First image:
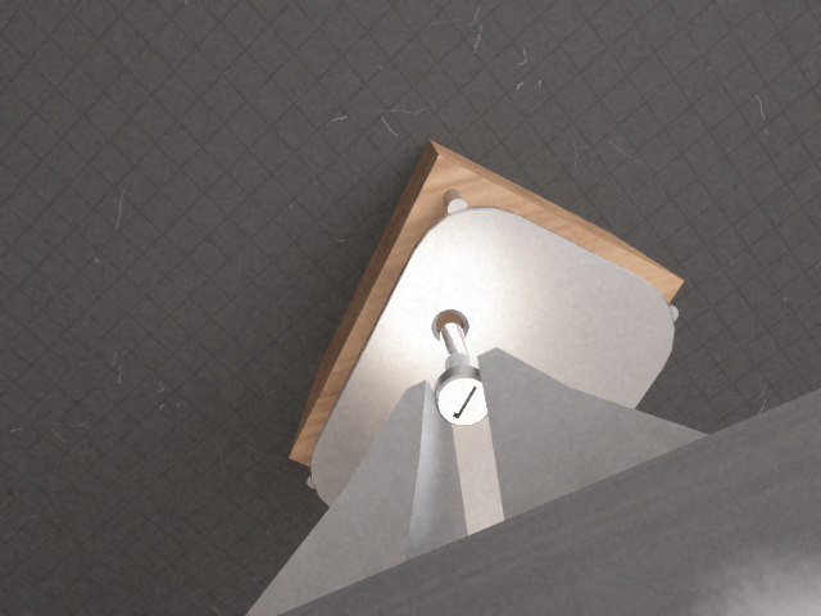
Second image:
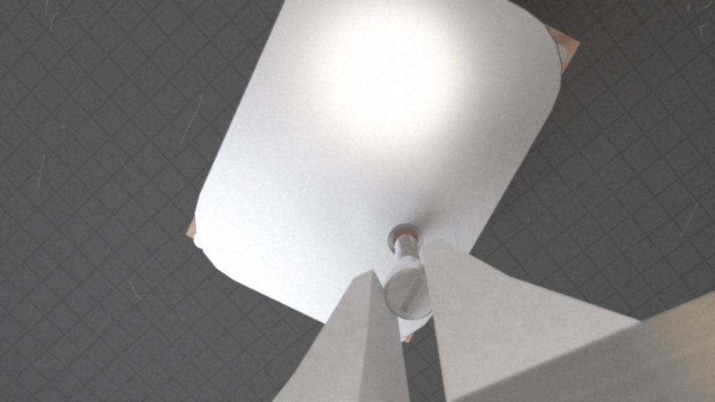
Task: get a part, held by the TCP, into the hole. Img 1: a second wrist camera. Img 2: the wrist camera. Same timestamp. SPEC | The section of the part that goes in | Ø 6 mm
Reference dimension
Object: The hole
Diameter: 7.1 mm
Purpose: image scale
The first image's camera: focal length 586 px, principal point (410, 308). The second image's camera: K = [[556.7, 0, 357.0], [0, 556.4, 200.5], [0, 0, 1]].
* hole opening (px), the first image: (450, 327)
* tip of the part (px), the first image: (451, 333)
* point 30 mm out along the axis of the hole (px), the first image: (460, 379)
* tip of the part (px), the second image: (406, 244)
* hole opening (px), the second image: (405, 240)
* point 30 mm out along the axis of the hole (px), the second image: (410, 279)
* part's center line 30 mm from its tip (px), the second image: (410, 286)
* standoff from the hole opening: 4.2 mm
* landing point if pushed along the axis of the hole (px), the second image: (405, 240)
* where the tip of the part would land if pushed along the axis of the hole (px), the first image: (450, 327)
